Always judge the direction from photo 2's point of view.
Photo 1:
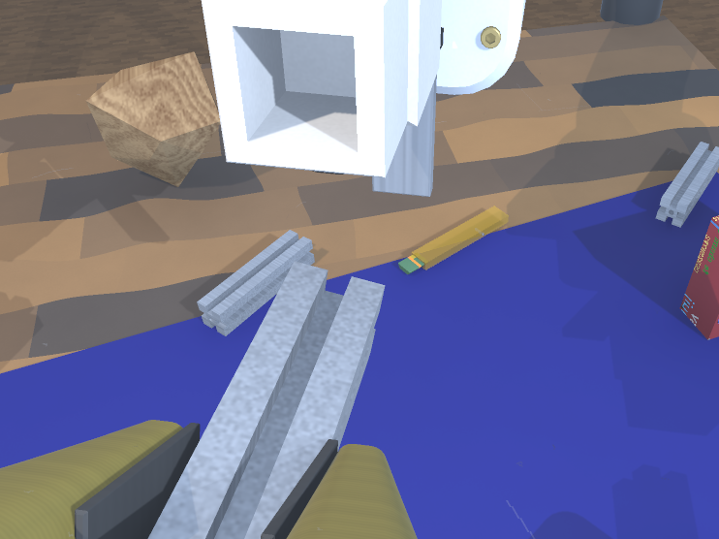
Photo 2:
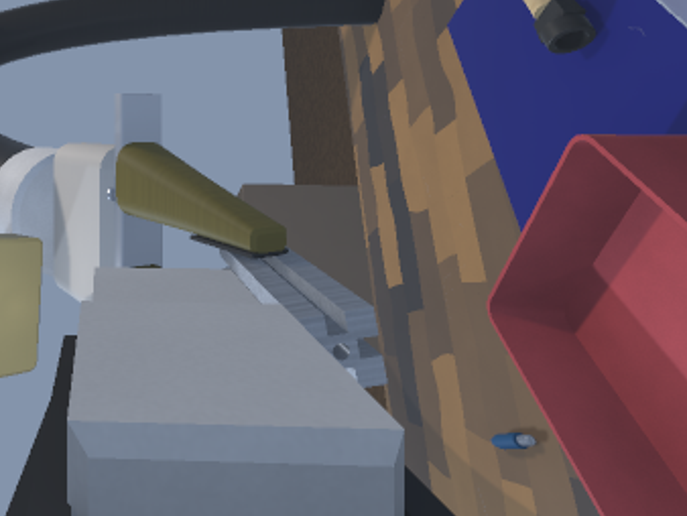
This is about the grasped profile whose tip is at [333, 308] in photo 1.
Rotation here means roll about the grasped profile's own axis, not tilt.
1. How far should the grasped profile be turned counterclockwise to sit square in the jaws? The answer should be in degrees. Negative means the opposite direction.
-10
